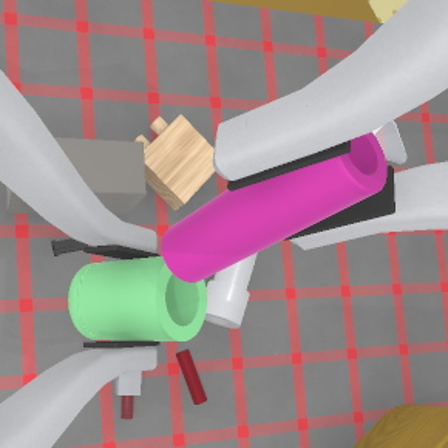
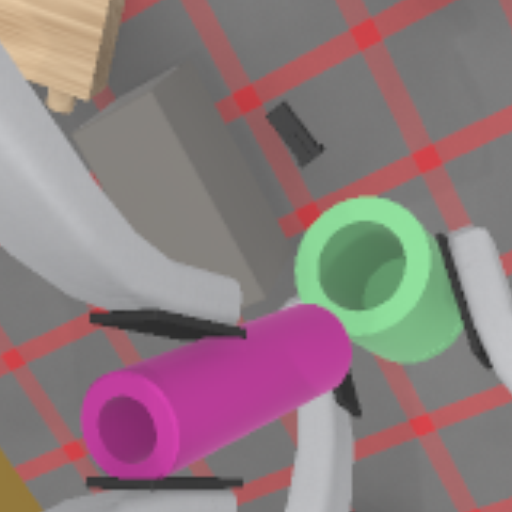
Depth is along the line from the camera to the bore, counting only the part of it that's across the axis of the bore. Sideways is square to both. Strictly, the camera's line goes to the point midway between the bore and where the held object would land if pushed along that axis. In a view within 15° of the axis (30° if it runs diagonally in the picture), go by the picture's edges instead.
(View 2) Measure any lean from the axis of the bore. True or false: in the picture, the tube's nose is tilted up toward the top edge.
True
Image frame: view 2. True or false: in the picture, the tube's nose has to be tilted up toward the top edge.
False
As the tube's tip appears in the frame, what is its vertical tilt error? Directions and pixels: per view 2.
Tip tilted up
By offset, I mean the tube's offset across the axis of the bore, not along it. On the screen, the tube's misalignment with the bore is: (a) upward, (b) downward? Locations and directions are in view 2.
(b) downward
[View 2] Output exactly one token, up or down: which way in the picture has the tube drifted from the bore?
down
